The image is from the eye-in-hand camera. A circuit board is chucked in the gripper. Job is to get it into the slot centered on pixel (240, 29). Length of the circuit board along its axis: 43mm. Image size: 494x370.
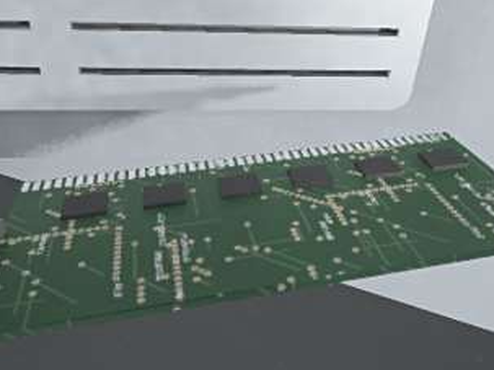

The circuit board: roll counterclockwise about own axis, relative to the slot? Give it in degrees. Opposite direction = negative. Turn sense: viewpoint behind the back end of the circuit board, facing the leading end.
3

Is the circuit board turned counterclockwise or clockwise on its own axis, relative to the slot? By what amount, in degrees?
Counterclockwise, 3°

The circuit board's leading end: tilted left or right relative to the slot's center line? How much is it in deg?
Left, 7°

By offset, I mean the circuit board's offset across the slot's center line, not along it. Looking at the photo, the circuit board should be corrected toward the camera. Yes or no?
Yes

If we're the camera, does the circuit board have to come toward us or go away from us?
toward us

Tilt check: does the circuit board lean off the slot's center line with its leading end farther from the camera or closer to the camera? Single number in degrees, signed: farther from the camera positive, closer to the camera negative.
9

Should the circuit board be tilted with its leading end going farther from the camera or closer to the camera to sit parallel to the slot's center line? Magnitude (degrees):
Closer, 9°

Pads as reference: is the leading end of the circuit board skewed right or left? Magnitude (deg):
Left, 13°
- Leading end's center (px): (249, 158)
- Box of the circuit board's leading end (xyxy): [33, 132, 436, 188]
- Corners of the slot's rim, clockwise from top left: (76, 23), (392, 29), (391, 36), (78, 30)
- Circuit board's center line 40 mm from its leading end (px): (297, 273)
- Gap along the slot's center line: 52 mm
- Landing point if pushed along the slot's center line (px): (237, 52)
